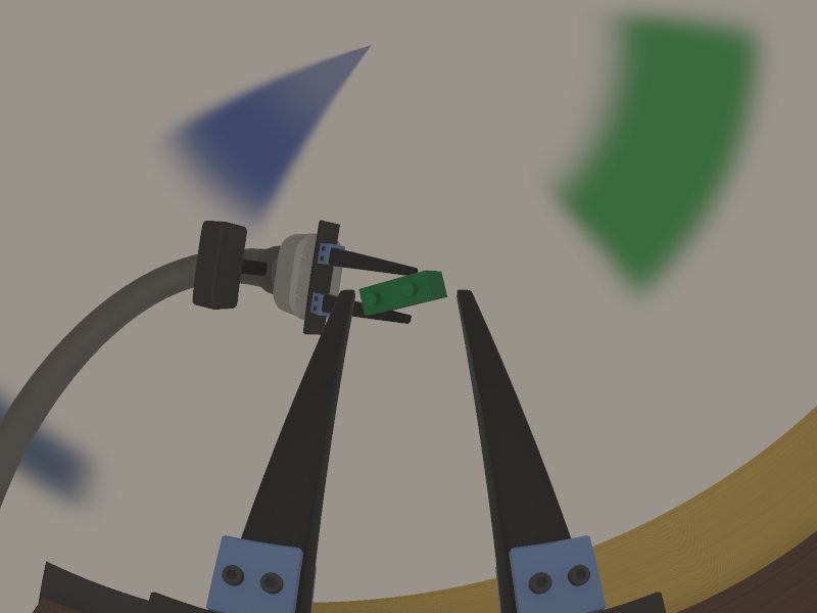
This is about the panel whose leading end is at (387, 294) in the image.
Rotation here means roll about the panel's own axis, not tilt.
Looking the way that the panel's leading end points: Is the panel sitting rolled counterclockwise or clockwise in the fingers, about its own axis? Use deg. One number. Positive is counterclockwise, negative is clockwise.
-22
